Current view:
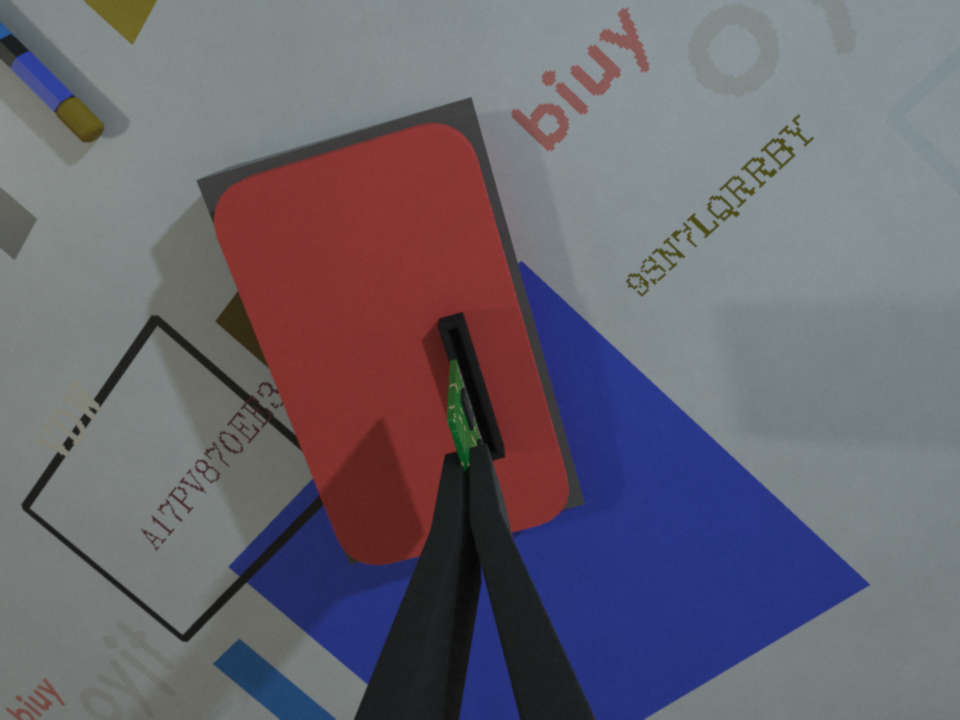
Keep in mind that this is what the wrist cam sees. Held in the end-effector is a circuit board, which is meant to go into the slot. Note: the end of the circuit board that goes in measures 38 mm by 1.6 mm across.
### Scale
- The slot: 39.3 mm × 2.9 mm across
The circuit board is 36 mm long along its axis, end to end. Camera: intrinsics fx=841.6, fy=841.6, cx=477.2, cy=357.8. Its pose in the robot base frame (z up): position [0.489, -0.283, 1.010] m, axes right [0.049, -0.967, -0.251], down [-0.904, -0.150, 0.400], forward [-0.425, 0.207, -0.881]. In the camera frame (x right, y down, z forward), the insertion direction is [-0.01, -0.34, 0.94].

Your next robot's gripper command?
It's lined up and straight, so push it straight in.
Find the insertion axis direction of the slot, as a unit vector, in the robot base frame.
[-0.09, 0.26, -0.96]
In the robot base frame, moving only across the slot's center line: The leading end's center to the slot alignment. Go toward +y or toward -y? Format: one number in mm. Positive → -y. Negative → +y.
-0.4
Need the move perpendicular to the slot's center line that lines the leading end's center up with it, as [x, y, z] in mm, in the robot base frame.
[0.3, 0.4, 0.1]
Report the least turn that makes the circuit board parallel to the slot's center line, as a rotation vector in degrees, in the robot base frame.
[0, 0, 0]
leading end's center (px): (474, 426)
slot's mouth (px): (472, 394)
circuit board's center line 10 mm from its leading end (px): (474, 443)
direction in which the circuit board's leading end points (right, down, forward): [-0.01, -0.34, 0.94]
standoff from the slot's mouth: 21.1 mm
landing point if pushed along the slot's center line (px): (473, 395)
